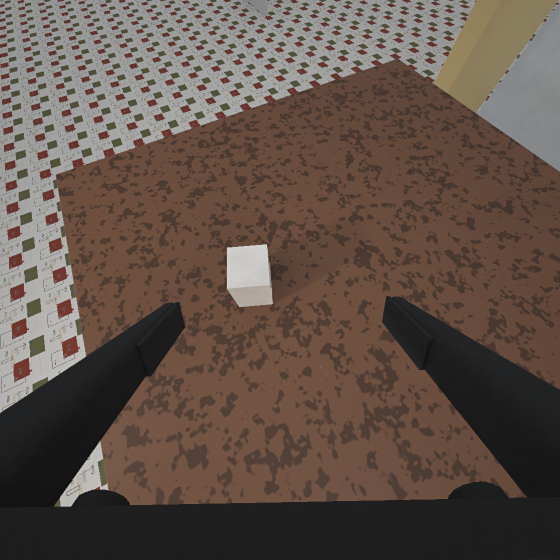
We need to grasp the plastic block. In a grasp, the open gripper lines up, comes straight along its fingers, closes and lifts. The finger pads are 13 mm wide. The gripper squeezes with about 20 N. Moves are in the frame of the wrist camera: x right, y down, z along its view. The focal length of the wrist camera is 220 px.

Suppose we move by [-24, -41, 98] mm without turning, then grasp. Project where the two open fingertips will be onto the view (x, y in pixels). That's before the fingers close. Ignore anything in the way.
[205, 250] and [304, 247]

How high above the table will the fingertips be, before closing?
39 mm

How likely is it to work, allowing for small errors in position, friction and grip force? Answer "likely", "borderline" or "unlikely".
likely

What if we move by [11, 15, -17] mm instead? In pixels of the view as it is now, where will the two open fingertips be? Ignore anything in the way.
[193, 364] and [438, 357]
